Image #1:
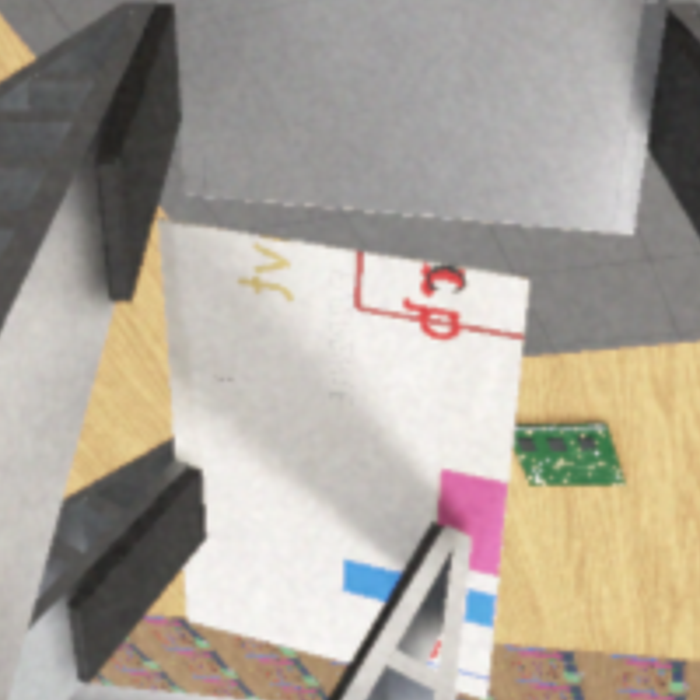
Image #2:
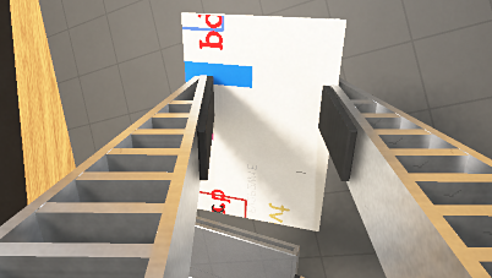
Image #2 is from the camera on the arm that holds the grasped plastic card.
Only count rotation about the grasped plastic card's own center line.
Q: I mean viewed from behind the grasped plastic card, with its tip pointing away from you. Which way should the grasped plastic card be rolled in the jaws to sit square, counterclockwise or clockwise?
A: Counterclockwise
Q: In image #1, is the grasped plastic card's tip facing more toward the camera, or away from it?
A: Toward
